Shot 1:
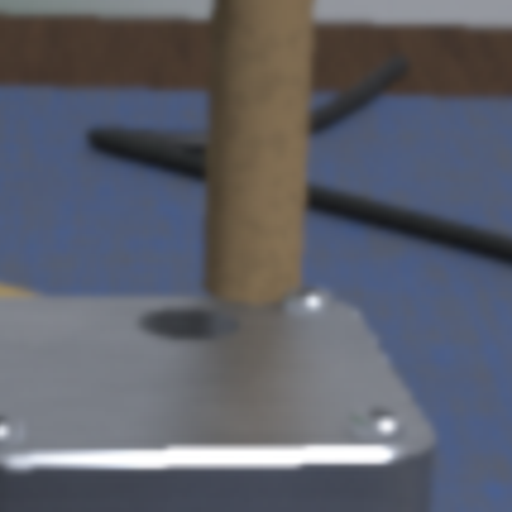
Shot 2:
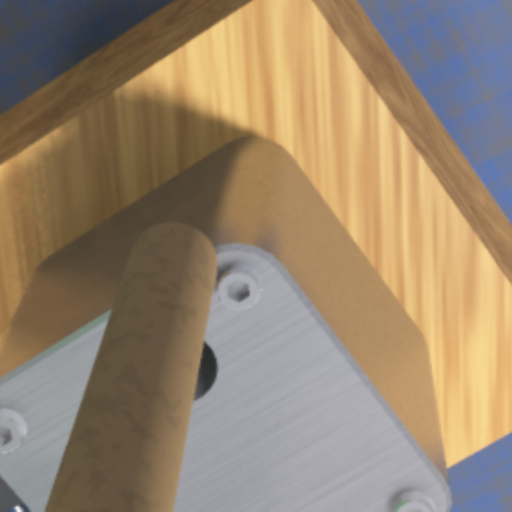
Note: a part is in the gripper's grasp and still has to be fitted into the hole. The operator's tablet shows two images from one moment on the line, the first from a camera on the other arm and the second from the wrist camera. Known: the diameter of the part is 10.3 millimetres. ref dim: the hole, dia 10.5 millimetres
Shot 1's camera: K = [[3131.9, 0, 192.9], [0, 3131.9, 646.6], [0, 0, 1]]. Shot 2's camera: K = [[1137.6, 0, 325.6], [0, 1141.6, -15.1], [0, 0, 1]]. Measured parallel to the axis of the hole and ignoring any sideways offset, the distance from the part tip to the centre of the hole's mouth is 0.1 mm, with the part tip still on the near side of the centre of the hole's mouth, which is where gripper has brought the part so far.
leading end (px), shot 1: x=251, y=288
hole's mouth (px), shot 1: x=187, y=324
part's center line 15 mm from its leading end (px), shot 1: x=257, y=147
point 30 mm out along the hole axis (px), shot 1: x=197, y=27
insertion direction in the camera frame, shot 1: [-0.03, 0.92, 0.39]
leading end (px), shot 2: x=173, y=261
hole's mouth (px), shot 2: x=174, y=367
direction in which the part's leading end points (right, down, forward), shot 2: [0.00, -0.27, 0.96]
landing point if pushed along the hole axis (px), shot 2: x=173, y=261
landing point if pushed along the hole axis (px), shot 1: x=251, y=289
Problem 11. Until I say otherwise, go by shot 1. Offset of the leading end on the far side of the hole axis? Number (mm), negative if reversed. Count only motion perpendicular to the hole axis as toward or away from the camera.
+12.8
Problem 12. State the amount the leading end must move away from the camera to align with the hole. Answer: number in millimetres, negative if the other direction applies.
-12.8
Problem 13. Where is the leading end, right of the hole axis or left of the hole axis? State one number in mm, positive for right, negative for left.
+6.4
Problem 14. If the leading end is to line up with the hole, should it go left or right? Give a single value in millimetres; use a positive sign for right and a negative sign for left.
-6.4
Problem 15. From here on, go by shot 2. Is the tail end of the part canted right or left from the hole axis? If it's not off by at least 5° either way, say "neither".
neither
